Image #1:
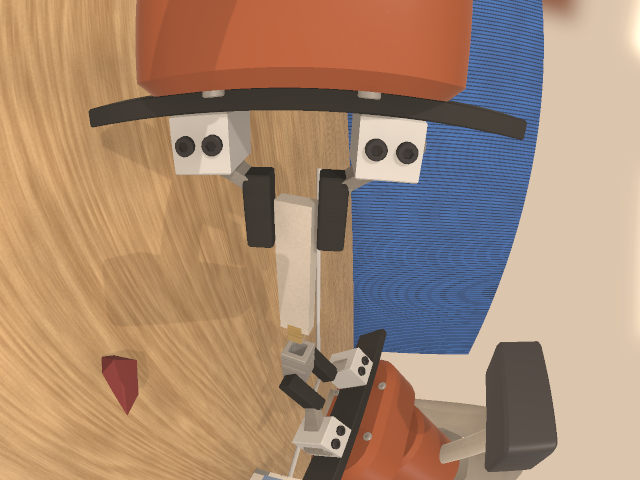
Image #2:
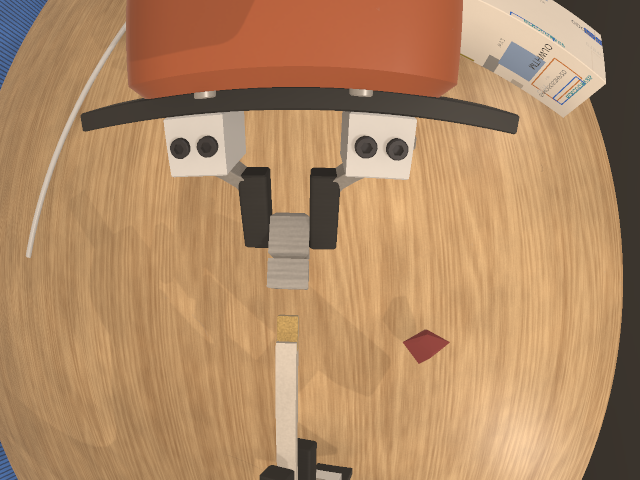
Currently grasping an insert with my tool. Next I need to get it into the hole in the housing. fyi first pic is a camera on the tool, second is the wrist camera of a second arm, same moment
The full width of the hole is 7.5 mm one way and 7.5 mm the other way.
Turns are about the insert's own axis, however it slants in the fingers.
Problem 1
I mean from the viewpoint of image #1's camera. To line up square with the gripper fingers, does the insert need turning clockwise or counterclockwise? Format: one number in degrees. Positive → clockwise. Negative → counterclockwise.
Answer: -19
